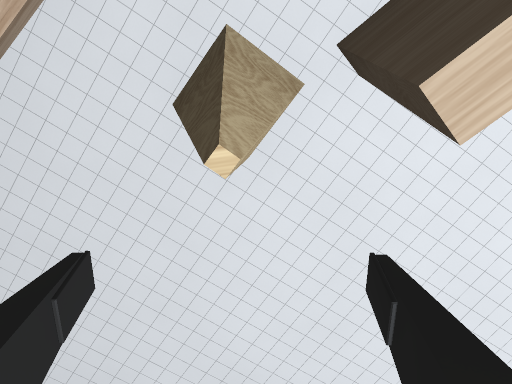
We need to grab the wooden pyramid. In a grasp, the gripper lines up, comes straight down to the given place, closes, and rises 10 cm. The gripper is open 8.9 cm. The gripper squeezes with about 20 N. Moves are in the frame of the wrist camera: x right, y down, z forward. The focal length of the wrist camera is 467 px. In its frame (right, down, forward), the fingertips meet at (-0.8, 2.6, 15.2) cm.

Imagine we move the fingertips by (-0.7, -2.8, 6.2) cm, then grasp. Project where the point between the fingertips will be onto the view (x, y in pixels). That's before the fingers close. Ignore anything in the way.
(222, 186)

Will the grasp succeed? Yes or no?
No
